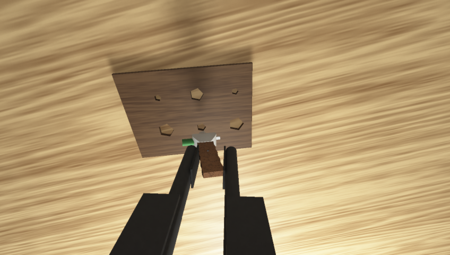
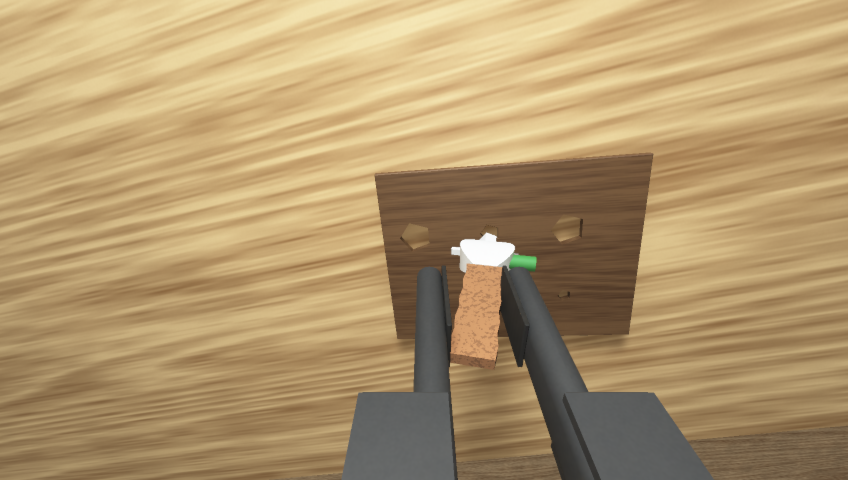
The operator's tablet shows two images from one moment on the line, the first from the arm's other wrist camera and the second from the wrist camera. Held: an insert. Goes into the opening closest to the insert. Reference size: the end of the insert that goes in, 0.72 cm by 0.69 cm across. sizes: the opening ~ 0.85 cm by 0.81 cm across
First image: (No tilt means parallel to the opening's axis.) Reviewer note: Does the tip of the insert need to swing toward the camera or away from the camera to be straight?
The tip needs to swing 11° toward the camera.
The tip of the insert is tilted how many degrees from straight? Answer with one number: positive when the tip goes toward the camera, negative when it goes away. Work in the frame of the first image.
-11°
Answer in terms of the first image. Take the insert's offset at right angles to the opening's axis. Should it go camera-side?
Yes.
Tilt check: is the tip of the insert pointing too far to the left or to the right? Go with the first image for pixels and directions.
left
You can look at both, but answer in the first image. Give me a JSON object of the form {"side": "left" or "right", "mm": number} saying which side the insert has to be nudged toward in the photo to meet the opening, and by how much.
{"side": "left", "mm": 1.7}
